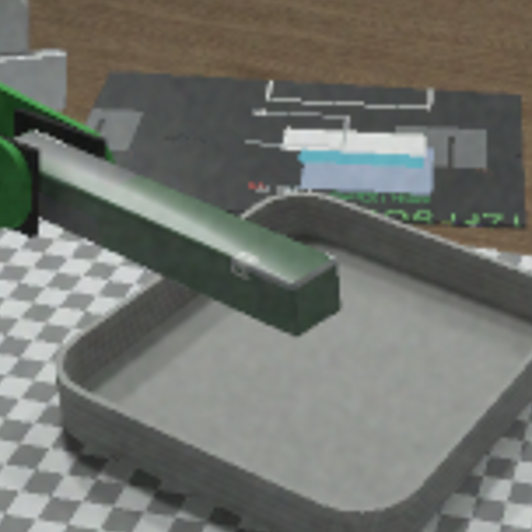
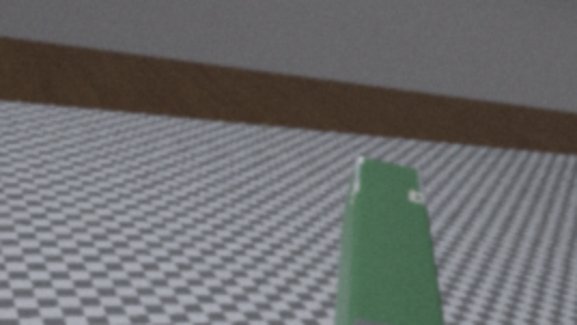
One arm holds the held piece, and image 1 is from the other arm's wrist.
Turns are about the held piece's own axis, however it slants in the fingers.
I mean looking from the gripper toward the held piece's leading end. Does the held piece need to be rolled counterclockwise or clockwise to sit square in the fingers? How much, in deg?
14.6 deg counterclockwise
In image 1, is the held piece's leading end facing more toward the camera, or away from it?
Toward
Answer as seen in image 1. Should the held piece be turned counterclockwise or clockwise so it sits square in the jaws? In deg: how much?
14.6 deg clockwise
